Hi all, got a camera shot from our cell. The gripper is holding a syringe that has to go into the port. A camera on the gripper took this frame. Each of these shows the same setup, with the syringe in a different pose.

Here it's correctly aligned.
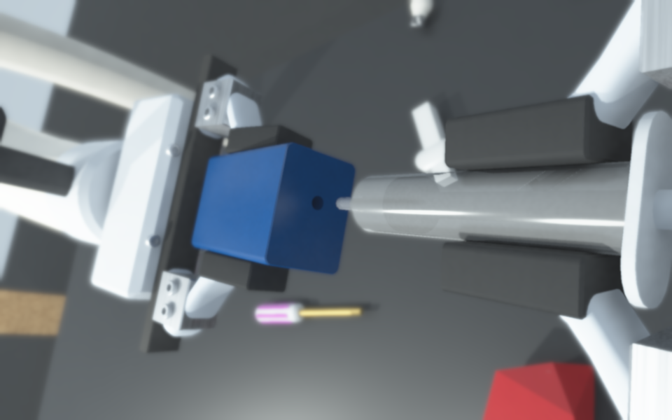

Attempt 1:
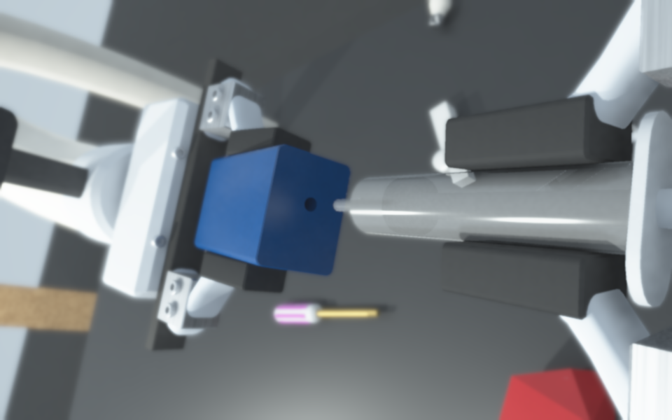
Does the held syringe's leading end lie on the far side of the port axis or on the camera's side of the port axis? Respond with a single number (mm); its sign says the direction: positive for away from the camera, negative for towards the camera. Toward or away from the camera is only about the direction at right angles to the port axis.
1
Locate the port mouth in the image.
(310, 204)

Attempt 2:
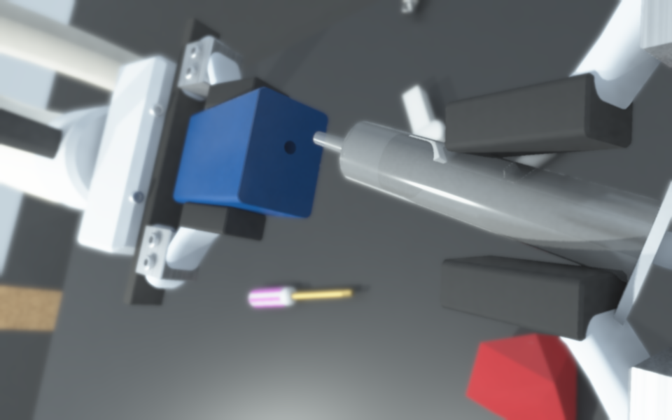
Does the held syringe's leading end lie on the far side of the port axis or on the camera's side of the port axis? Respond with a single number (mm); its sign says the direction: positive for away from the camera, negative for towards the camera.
-7
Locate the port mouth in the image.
(290, 147)

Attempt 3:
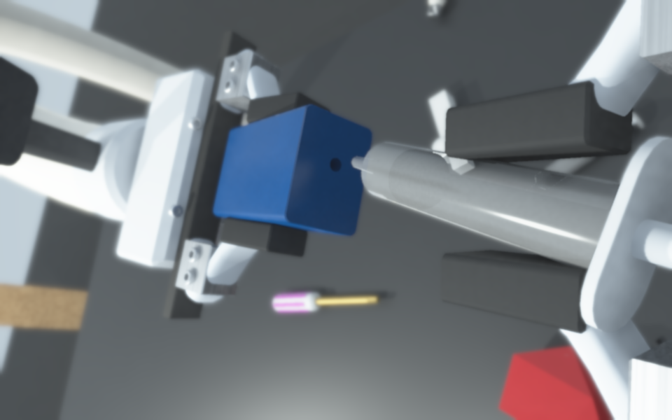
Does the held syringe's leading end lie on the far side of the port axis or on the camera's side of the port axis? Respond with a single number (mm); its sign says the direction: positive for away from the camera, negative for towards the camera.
-1
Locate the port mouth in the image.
(335, 164)

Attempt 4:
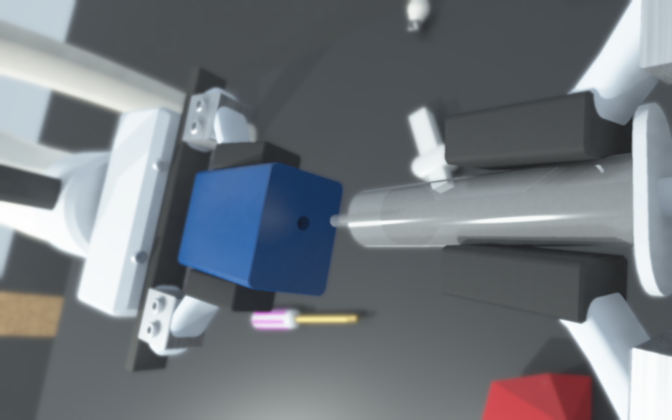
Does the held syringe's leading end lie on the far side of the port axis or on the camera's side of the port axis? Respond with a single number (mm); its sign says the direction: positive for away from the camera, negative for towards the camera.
2
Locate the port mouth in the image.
(303, 223)
